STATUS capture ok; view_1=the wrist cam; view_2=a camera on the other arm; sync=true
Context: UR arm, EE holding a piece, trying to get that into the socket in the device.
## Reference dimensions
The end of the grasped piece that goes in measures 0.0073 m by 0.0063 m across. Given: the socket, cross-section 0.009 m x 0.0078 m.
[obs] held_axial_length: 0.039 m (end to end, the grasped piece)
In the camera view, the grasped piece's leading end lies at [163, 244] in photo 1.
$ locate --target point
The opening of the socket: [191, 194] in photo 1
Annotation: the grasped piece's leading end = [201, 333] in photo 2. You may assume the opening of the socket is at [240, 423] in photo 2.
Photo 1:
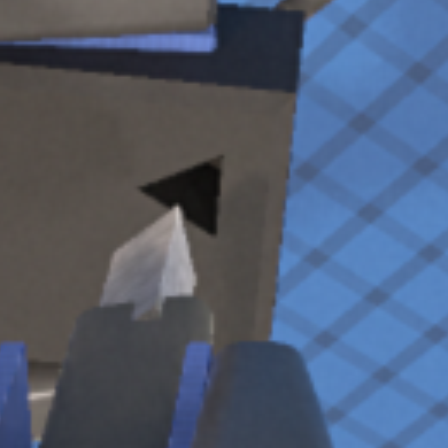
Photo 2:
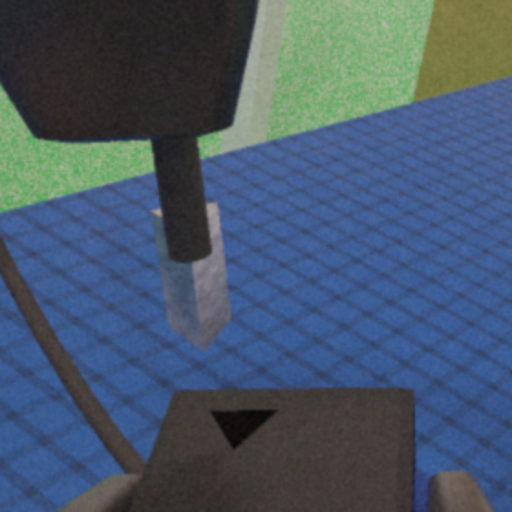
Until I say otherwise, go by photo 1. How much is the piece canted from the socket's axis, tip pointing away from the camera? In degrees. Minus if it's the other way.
0
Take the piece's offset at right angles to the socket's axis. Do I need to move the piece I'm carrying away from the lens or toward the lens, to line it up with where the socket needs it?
I need to move it away from the lens.
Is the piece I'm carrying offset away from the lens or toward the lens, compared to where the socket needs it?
It's offset toward the lens.
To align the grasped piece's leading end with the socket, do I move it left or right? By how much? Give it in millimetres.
right, 1.5 mm
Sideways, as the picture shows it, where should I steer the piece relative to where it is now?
Further right
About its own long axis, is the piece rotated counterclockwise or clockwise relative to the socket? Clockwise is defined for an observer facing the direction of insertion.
counterclockwise
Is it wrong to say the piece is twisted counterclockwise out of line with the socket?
No
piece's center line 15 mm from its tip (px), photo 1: [140, 342]
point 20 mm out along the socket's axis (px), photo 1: [166, 311]
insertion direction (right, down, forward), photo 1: [-0.02, -0.36, 0.93]
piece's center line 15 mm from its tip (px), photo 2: [185, 220]
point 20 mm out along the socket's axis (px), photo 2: [223, 286]
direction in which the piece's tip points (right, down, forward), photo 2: [0.01, 0.89, 0.46]
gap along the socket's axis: 14.3 mm
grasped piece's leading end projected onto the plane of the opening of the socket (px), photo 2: [215, 429]
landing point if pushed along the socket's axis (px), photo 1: [181, 164]
